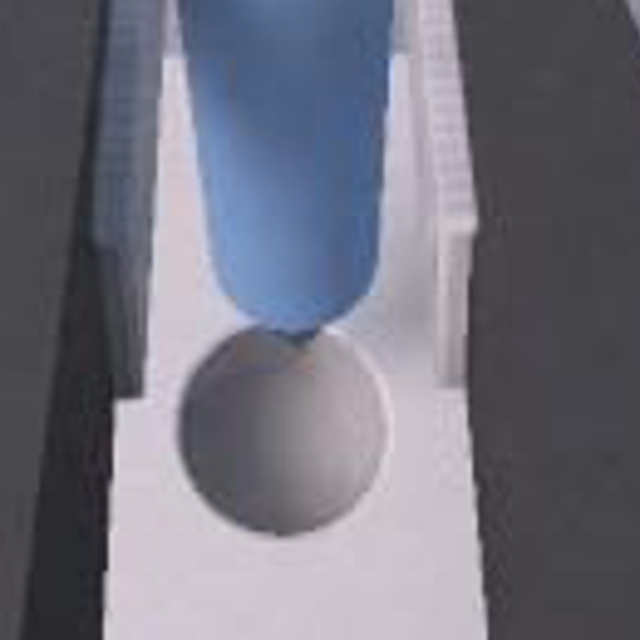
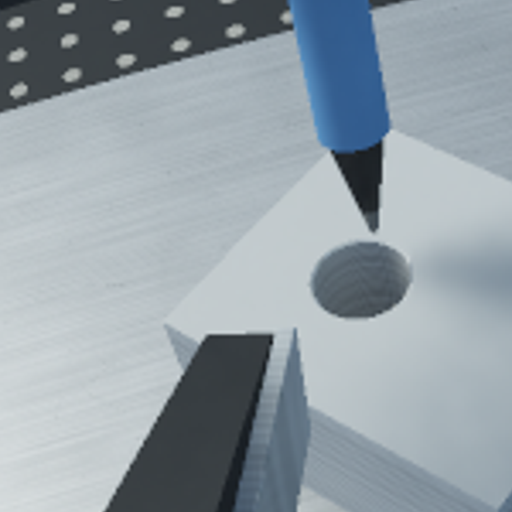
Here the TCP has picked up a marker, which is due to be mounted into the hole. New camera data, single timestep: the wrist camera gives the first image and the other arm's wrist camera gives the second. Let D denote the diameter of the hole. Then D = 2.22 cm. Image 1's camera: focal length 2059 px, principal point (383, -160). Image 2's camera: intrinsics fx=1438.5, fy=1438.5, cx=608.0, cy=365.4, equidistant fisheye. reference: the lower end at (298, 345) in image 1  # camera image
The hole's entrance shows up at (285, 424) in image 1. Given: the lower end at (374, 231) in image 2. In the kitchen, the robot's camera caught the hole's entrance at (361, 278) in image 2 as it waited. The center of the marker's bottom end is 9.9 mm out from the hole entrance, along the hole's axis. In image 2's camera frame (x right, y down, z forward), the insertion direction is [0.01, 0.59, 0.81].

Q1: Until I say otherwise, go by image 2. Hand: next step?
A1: Tilt the marker's upper end 10° closer to the camera, pivoting on its lower end. Move the marker 5 mm left and 4 mm closer to the camera. Then slide it straight in.
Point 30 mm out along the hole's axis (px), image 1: (321, 365)
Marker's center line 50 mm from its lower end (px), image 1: (291, 147)
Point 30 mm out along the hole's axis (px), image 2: (341, 184)
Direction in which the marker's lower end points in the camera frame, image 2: [0.05, 0.71, 0.70]
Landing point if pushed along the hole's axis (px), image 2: (380, 261)
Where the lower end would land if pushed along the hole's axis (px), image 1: (287, 365)
